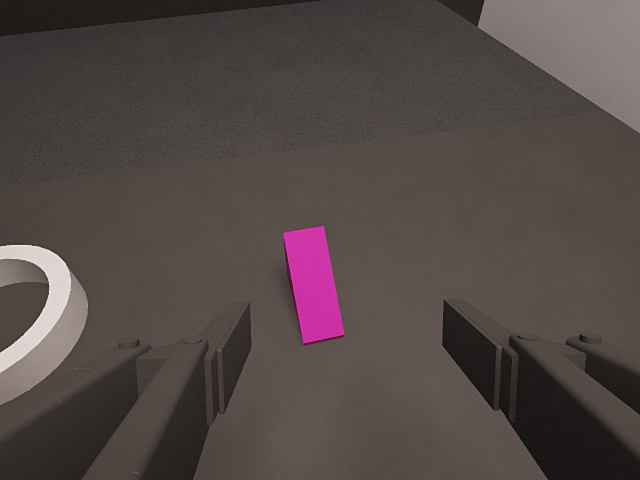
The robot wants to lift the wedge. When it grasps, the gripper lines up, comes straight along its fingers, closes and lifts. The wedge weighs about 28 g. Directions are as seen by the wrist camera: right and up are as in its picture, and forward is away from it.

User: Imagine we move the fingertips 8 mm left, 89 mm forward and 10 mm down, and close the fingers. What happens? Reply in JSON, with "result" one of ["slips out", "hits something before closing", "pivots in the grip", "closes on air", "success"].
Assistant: {"result": "closes on air"}

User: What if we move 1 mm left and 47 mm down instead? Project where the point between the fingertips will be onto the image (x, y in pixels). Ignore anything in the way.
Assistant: [343, 458]

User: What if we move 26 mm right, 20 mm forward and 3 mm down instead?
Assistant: [409, 321]

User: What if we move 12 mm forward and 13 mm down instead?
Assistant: [344, 352]

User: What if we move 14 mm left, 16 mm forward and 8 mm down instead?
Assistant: [308, 334]

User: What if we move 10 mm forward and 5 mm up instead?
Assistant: [345, 305]

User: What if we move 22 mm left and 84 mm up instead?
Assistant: [282, 82]

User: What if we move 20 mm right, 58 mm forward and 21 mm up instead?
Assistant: [379, 256]

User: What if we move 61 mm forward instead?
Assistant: [338, 298]
